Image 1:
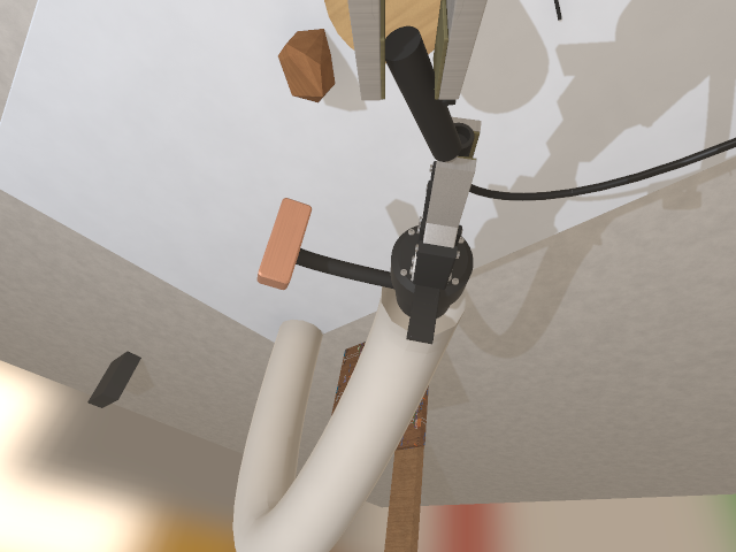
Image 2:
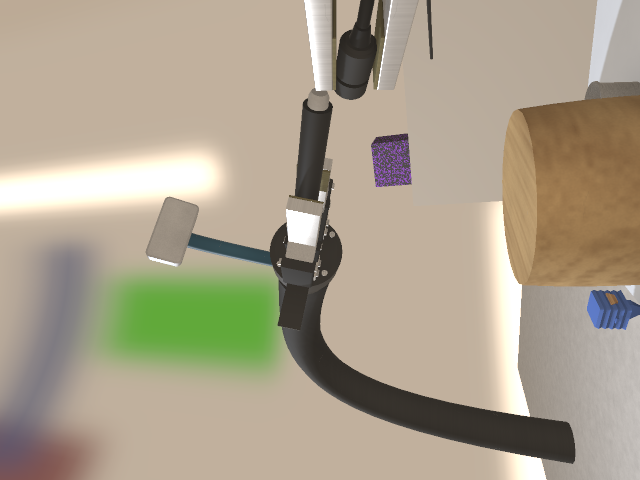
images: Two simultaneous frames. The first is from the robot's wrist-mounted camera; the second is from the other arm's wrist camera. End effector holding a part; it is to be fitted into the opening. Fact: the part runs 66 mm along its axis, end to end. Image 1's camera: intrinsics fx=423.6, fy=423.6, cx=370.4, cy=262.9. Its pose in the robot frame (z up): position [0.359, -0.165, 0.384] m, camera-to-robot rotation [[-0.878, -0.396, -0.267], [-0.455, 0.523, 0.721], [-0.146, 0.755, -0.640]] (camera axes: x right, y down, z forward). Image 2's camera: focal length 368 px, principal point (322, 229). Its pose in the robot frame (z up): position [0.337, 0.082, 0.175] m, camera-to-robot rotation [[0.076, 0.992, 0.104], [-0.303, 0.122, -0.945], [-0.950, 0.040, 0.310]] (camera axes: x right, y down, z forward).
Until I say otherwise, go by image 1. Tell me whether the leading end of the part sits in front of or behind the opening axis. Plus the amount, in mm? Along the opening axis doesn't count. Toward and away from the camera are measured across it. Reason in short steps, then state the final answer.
Image 1: tip at (450, 156), opening at (459, 135)
Image 2: tip at (319, 91), opening at (349, 86)
Let g be the gap along the axis, d the offset away from image 1's camera, and s the offset to the right in image 1
s ≈ -1.8 mm
In image 1 it looks -9.5 mm out along the axis: 0.58 g + 0.82 d + 0.01 s = -9.5
In image 2 it looks 4.5 mm out along the axis: 0.66 g - 0.18 d - 0.72 s = 4.5
Solving: g = 1.4 mm, d = -12.6 mm
So: in front, 12.6 mm
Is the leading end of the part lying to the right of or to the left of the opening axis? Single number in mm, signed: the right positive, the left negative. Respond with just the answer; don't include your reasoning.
-1.8
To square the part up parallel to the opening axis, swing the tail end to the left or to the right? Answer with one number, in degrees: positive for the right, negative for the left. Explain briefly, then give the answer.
Tip at (450, 156)
50 mm back along its center line: (416, 79)
If it were straight, that would be at (468, 74)
The difference has a component of 50.1 px to the left
At about 2.96 px/mm, that's 50.1 / 2.96 = 16.9 mm
Its tail end leans asin(16.9 / 50) = 20° that way, so its tip points to the right
So: 20
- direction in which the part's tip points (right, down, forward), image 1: [0.39, 0.31, 0.86]
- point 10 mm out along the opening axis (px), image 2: (346, 102)
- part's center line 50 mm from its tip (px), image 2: (308, 180)
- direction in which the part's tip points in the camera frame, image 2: [0.12, -0.63, -0.76]
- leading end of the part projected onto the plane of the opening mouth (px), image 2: (319, 89)
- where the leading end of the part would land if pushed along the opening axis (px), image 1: (449, 157)
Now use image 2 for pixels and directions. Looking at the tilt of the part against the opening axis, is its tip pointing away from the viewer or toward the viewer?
away
